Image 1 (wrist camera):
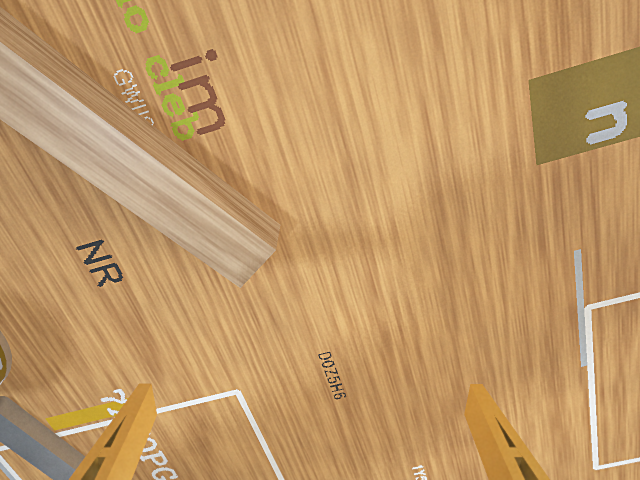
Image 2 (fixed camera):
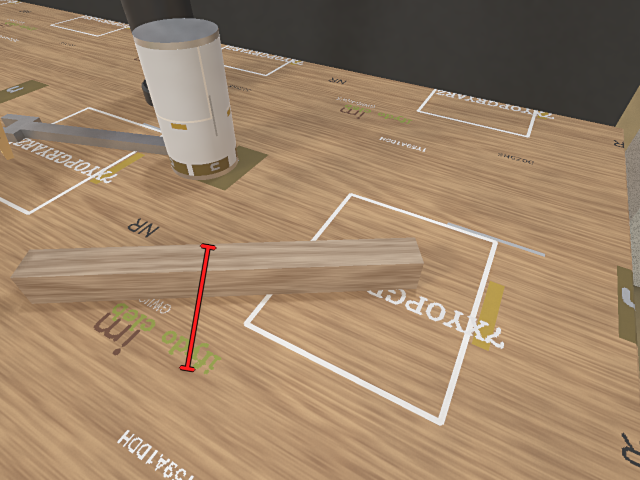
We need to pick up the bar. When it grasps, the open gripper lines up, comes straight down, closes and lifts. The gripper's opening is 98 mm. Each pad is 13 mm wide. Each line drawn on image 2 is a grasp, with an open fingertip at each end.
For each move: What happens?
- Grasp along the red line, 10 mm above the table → It's held firmly, and lifts cleanly.
